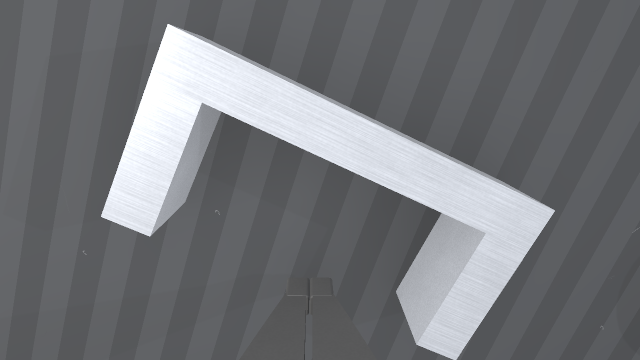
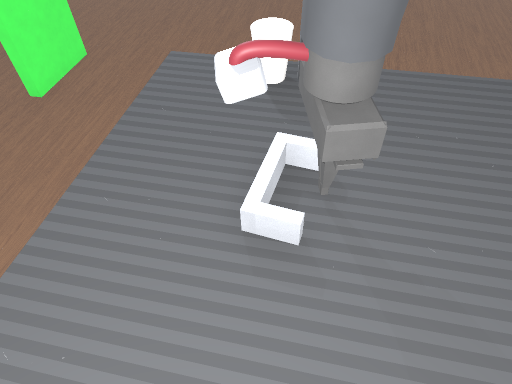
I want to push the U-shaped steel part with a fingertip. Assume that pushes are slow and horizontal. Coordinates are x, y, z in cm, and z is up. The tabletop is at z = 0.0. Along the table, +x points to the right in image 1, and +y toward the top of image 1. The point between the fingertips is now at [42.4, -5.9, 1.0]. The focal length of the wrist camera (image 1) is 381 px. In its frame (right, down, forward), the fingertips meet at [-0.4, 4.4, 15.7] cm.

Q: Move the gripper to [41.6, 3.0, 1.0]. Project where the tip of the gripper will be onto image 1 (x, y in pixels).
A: [283, 59]

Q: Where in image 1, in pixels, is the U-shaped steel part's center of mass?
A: [340, 172]

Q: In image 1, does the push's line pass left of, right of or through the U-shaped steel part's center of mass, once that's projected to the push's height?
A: Left of it

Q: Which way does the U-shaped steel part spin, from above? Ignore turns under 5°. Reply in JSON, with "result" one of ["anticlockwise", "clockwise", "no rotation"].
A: {"result": "clockwise"}
